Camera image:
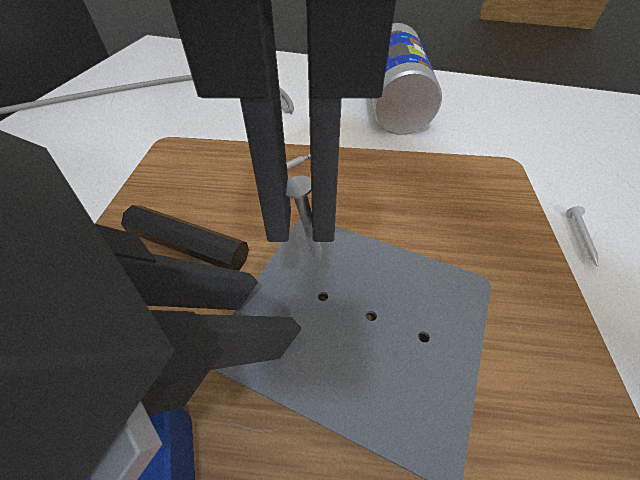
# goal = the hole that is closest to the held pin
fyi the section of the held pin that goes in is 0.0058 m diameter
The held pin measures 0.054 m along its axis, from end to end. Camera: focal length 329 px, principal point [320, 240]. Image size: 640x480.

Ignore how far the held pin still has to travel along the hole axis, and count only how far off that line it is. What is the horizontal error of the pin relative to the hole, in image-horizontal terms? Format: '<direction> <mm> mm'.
left 2.2 mm

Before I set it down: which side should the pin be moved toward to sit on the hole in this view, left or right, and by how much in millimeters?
Right, 2.2 millimeters

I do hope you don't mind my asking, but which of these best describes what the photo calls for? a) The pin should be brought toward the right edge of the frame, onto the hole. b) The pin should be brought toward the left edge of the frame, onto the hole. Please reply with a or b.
a

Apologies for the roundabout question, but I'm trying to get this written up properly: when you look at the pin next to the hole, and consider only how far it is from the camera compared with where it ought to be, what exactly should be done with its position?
Move it closer to the camera

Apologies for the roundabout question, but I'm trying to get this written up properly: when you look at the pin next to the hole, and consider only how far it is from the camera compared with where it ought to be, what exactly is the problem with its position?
It's too far from the camera

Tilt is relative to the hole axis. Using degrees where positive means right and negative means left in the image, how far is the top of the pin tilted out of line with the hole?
-9°
